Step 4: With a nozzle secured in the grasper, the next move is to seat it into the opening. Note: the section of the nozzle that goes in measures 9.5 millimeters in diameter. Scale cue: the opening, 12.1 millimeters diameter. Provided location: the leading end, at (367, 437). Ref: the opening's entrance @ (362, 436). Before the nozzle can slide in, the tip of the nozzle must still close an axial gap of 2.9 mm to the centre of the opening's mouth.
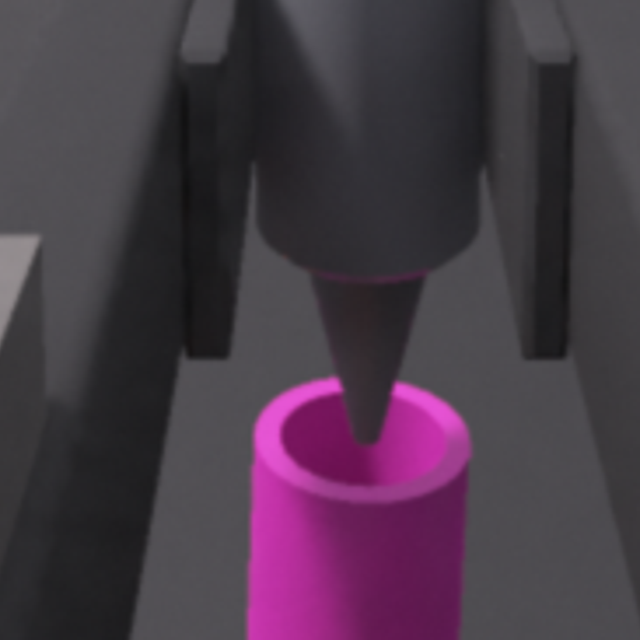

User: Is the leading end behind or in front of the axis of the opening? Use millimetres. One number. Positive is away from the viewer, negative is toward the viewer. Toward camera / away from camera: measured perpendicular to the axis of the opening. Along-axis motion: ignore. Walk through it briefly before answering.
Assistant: Leading end at (367, 437), opening at (362, 436)
Gap along the axis ≈ 2.9 mm
Pushed straight in, it lands at (365, 477)
Its miss has a component of 40.9 px toward the viewer
Scale that way ≈ 8.3 px/mm
Offset = 40.9 / 8.3 = 4.9 mm
=> -4.9

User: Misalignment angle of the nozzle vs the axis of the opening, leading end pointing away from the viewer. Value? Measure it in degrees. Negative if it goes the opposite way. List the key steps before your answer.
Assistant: If it were straight, the nozzle would be seen about 59° from end-on
It's seen about 55° from end-on
Its tail end leans 59 - 55 = 4° toward the viewer, so its leading end points away from the viewer
=> 4

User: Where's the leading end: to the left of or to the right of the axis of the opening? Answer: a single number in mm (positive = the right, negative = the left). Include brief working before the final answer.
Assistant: Leading end at (367, 437), opening at (362, 436)
Gap along the axis ≈ 2.9 mm
Pushed straight in, it lands at (365, 477)
Its miss has a component of 4.6 px to the right
Scale that way ≈ 14.16 px/mm
Offset = 4.6 / 14.16 = 0.3 mm
=> 0.3

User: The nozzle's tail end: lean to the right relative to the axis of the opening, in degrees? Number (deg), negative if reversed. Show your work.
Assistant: Leading end at (367, 437)
20 mm back along its center line: (368, 165)
If it were straight, that would be at (379, 157)
The difference has a component of 11.2 px to the left
At about 14.9 px/mm, that's 11.2 / 14.9 = 0.8 mm
Its tail end leans asin(0.8 / 20) = 2° that way, so its leading end points to the right
=> -2

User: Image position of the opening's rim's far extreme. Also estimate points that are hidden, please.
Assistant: (364, 390)

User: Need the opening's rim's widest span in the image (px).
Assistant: 168 px

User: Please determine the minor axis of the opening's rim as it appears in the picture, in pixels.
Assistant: 96 px

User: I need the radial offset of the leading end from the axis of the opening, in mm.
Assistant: 4.9 mm

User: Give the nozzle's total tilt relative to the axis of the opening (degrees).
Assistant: 4°
